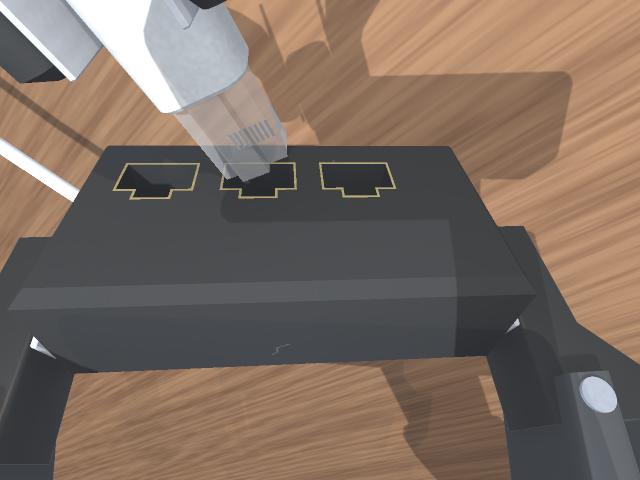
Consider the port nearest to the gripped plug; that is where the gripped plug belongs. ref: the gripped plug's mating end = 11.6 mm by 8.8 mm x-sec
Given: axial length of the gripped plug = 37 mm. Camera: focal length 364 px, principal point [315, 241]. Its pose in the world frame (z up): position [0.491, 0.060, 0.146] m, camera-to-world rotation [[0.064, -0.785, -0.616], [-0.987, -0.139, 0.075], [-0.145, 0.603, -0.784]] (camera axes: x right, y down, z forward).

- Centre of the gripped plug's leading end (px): [257, 156]
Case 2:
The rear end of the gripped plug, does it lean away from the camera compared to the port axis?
No
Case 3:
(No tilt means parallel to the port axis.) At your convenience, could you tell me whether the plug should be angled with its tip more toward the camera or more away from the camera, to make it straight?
Toward
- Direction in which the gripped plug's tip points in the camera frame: [0.38, 0.55, 0.74]
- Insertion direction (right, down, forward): [-0.04, 0.69, 0.72]
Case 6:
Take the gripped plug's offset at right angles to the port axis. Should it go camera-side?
Yes.
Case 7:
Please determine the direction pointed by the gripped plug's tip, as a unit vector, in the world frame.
[-0.87, -0.39, -0.31]
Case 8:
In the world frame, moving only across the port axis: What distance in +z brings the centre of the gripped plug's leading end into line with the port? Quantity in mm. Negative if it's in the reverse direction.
1.7
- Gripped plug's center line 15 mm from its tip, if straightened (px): [250, 68]
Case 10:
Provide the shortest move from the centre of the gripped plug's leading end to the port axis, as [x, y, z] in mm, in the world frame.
[-0.2, -0.6, 1.7]
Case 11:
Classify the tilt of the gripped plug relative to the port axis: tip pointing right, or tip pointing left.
Right
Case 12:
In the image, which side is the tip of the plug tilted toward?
Right
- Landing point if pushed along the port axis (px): [258, 170]
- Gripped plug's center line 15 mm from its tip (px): [206, 81]
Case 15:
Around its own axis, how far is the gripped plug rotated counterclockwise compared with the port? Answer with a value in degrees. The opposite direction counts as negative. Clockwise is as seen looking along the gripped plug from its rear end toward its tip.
-0.7
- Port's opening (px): [259, 175]
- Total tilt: 25.7 degrees
